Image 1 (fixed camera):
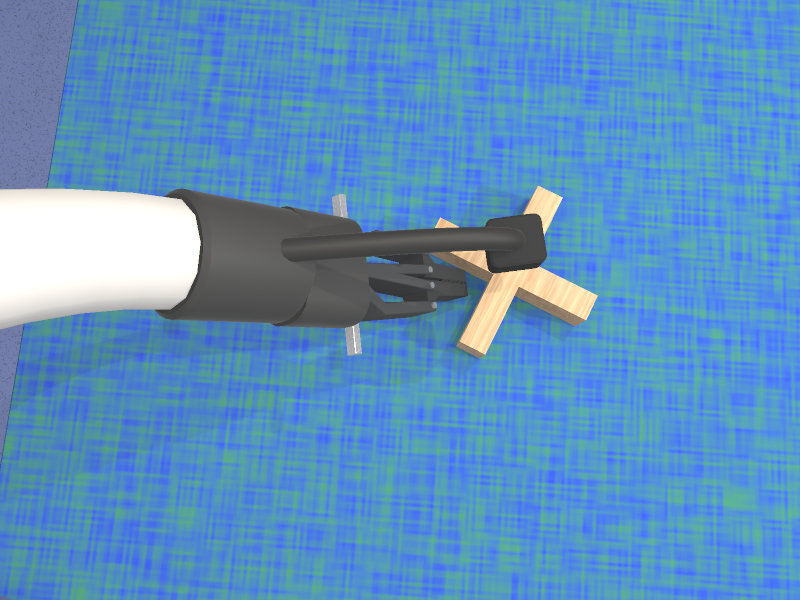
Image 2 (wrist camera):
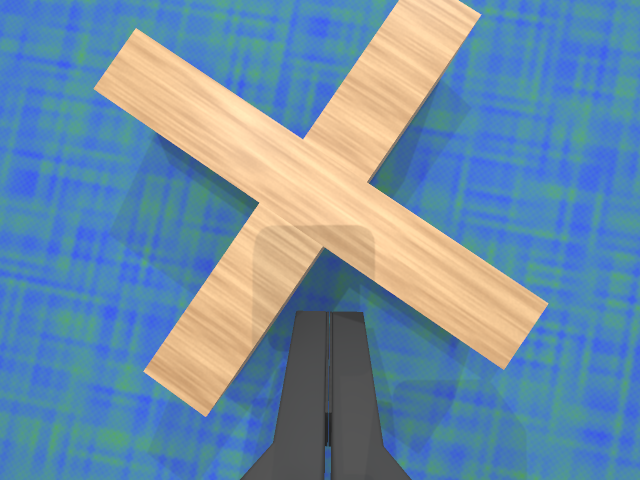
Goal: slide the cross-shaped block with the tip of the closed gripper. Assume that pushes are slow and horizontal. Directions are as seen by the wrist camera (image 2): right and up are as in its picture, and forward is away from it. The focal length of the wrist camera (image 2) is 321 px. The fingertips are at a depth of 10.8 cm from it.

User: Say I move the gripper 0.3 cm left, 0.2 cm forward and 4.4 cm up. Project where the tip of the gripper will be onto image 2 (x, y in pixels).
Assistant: (319, 202)

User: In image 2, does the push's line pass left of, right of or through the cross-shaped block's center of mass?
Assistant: Through it

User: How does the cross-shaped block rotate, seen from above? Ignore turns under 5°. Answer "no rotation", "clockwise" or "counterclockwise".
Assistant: no rotation
